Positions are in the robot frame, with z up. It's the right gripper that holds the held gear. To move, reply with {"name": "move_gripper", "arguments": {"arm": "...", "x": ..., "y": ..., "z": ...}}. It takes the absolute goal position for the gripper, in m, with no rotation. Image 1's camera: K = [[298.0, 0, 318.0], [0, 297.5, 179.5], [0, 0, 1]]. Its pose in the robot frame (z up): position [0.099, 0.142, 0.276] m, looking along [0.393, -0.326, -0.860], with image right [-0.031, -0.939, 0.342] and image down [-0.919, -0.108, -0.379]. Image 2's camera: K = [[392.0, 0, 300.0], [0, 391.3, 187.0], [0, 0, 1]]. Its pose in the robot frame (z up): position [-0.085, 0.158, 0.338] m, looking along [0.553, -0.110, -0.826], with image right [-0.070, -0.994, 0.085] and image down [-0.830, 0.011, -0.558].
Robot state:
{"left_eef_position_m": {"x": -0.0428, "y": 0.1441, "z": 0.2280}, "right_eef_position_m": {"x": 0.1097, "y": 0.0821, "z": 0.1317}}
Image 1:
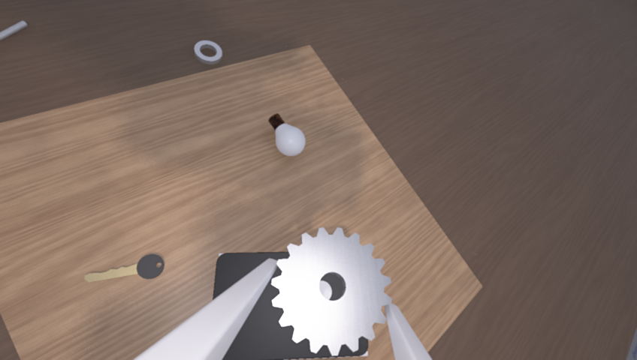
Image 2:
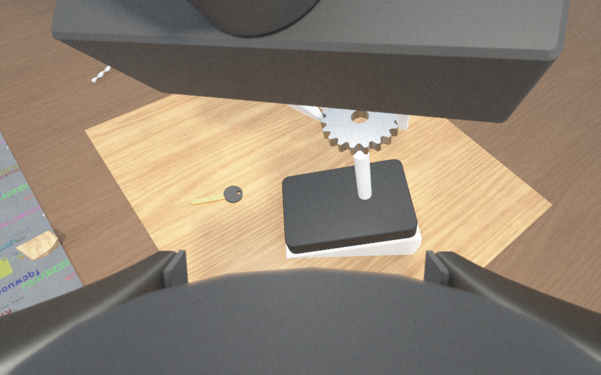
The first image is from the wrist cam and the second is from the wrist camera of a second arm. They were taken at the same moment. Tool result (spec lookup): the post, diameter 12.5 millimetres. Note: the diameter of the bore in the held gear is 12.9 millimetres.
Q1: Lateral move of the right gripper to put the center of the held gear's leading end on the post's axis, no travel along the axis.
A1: {"name": "move_gripper", "arguments": {"arm": "right", "x": 0.1093, "y": 0.0836, "z": 0.1313}}
